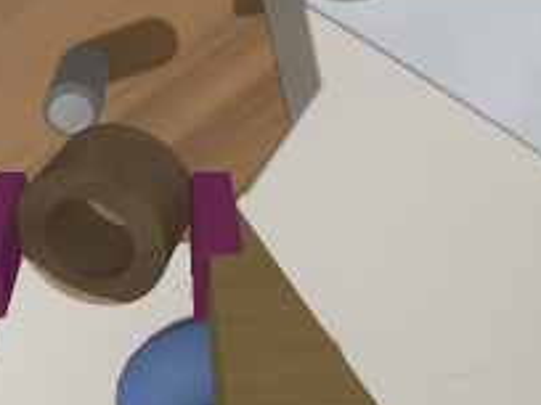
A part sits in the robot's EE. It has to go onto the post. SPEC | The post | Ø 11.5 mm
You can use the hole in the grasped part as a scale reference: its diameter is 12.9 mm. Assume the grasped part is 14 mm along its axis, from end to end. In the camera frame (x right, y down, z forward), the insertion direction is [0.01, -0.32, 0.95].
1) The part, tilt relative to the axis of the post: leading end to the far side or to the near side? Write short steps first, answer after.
Leading end at (123, 189)
10 mm back along its center line: (99, 224)
If it were straight, that would be at (119, 223)
The difference has a component of 5.5 px to the far side
At about 6.22 px/mm, that's 5.5 / 6.22 = 0.9 mm
Its rear end leans asin(0.9 / 10) = 5° that way, so its leading end points to the near side
Answer: Near side

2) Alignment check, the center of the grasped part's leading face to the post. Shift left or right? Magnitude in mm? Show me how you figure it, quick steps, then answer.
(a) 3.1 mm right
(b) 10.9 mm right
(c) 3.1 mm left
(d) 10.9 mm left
Leading end at (123, 189), post at (70, 113)
Gap along the axis ≈ 35.9 mm
Pushed straight on, it lands at (131, 99)
Its miss has a component of 57.1 px right
Scale that way ≈ 5.26 px/mm
Offset = 57.1 / 5.26 = 10.9 mm
Answer: d

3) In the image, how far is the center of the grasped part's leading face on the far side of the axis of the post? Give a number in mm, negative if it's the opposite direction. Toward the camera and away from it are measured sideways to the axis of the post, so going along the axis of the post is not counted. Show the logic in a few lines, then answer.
Leading end at (123, 189), post at (70, 113)
Gap along the axis ≈ 35.9 mm
Pushed straight on, it lands at (131, 99)
Its miss has a component of 25.5 px to the near side
Scale that way ≈ 4.84 px/mm
Offset = 25.5 / 4.84 = 5.3 mm
Answer: -5.3

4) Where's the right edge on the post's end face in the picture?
(92, 117)

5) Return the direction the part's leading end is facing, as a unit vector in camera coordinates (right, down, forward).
[0.29, -0.34, 0.89]

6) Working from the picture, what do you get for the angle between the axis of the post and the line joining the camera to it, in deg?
24
